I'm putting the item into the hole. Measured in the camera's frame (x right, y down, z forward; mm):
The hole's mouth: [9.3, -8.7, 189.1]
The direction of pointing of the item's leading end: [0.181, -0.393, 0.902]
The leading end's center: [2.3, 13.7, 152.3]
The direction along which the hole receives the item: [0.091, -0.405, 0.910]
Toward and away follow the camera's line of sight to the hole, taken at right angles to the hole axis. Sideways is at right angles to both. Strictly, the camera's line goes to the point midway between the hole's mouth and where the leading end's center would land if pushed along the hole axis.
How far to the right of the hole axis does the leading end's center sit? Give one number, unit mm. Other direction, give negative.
-2.4

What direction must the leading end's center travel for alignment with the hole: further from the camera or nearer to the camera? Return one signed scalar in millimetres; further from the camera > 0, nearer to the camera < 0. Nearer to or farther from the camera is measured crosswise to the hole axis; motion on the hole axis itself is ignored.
-5.8

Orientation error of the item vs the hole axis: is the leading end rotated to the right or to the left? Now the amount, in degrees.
right, 5°
